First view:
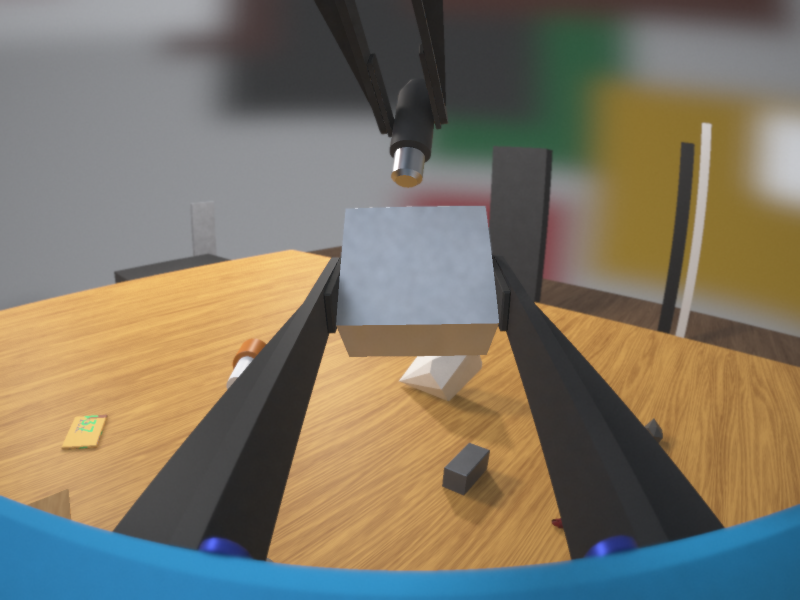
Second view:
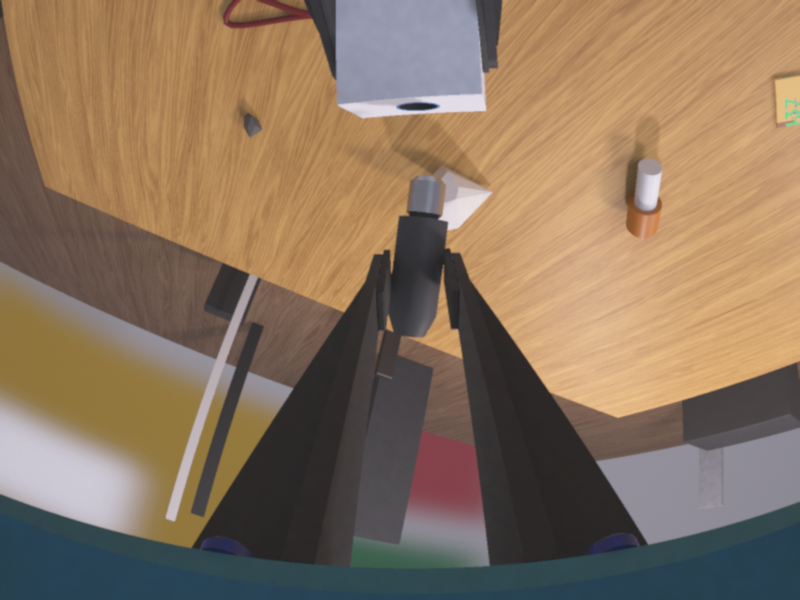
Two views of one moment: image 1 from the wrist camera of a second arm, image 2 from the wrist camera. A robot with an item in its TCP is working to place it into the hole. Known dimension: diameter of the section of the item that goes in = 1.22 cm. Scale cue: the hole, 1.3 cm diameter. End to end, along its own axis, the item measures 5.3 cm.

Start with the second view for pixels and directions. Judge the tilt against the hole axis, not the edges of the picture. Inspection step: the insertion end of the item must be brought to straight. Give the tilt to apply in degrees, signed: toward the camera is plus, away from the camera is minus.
7°

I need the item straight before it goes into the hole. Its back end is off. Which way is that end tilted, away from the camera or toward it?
Toward the camera.

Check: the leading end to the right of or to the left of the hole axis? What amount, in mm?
3 mm right

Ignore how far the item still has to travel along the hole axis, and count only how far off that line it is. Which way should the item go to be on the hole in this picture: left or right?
left

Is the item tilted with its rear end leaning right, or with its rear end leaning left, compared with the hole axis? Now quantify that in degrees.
8° left

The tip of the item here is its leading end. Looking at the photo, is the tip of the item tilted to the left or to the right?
To the right.
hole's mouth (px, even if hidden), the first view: (413, 230)
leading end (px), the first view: (406, 181)
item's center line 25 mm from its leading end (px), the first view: (412, 132)
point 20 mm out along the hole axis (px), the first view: (412, 187)
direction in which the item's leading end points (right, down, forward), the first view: [-0.12, 0.94, -0.32]
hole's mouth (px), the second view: (418, 106)
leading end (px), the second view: (428, 178)
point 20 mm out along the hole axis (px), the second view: (419, 165)
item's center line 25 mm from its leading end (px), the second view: (419, 251)
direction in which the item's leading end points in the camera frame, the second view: [0.12, -0.99, -0.12]
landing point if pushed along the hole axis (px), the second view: (426, 107)
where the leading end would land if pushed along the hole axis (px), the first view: (406, 232)

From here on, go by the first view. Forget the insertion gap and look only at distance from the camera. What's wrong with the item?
Too far from the camera.

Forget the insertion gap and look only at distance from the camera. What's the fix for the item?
Move it toward the camera.
